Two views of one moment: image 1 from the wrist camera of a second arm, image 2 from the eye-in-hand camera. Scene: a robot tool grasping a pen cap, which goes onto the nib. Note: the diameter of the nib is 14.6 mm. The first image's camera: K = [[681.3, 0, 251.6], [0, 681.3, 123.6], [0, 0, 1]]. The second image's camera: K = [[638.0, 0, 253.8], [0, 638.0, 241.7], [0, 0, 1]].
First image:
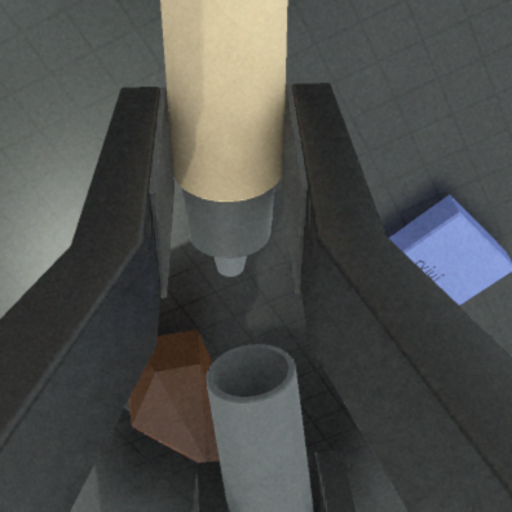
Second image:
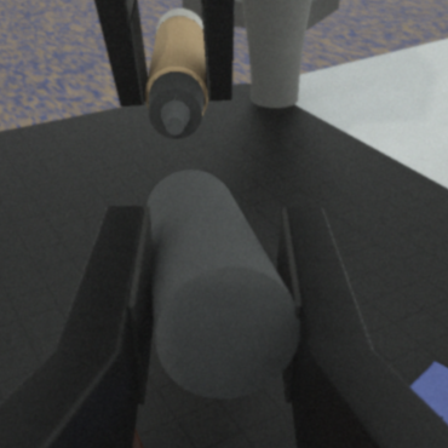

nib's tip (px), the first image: x=230, y=267
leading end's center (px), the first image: x=250, y=370
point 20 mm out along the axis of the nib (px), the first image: x=232, y=351
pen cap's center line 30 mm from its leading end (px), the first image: x=268, y=491
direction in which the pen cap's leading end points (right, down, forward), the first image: [-0.12, -0.95, -0.29]
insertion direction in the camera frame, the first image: [0.00, -0.86, -0.50]
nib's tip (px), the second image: x=174, y=126
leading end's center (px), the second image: x=190, y=212
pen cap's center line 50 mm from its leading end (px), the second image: x=224, y=319
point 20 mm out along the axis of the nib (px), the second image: x=172, y=162
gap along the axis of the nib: 32.2 mm
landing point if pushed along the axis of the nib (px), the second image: x=191, y=147
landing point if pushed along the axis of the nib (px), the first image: x=250, y=244
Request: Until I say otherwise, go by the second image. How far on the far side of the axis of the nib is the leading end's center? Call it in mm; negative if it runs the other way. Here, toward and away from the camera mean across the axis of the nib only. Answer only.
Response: 5.2
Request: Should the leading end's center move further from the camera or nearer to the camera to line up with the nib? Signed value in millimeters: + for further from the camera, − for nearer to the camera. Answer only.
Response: -5.2
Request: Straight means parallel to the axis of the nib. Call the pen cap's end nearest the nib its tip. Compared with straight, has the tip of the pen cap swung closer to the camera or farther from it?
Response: farther
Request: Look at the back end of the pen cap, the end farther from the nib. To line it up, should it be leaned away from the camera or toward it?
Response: Away
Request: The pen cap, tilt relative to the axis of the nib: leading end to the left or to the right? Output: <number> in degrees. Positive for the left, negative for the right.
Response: 5
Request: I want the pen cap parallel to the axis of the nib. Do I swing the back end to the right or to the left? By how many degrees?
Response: left, 5°
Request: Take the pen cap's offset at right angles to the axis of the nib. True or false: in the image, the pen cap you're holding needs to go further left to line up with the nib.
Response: True
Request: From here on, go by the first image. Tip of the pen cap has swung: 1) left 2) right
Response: 1
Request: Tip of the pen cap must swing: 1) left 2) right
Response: 2
